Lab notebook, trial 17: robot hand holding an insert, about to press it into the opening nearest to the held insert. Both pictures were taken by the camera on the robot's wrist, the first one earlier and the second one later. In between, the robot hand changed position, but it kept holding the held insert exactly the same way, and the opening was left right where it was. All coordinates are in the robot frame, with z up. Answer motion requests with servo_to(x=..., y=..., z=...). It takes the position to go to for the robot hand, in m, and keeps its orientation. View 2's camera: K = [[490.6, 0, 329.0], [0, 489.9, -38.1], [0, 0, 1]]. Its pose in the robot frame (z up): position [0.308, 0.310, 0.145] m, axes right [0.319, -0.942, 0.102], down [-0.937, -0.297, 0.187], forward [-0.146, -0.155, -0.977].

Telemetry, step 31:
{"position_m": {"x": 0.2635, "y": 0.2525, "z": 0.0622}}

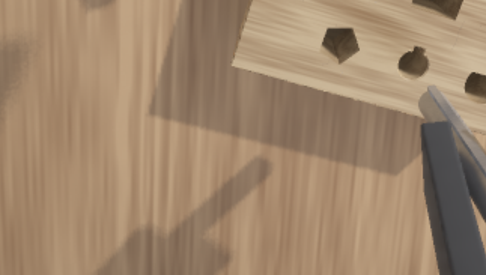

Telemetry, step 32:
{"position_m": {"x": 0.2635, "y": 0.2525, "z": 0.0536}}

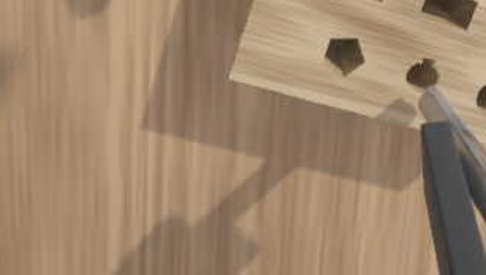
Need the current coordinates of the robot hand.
{"x": 0.2635, "y": 0.2525, "z": 0.0536}
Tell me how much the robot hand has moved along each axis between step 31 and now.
{"x": 0.0000, "y": 0.0000, "z": -0.0086}
